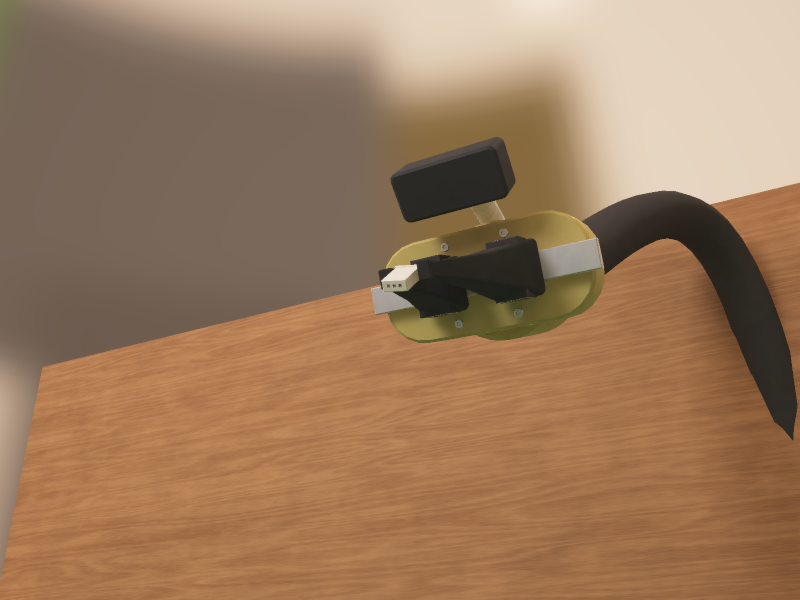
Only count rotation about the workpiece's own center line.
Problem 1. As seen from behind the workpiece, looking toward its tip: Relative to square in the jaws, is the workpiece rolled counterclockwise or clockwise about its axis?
counterclockwise
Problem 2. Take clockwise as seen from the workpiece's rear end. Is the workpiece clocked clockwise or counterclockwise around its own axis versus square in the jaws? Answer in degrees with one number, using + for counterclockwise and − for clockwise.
9.2
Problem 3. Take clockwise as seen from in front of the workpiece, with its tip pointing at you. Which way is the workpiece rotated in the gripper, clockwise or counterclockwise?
clockwise
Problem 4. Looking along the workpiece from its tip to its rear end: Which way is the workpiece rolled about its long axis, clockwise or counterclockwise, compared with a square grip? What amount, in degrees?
clockwise, 9.2°
